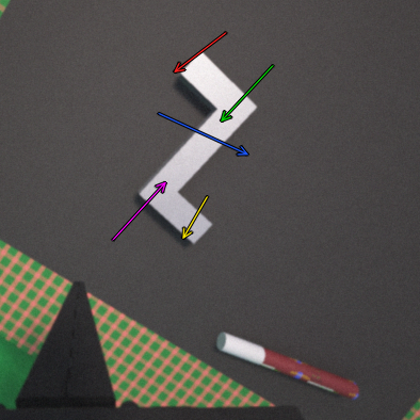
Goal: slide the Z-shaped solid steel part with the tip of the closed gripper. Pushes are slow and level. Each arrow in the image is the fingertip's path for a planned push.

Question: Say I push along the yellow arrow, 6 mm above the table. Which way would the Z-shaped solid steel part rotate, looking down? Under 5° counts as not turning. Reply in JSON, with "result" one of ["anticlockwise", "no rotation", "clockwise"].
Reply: {"result": "clockwise"}
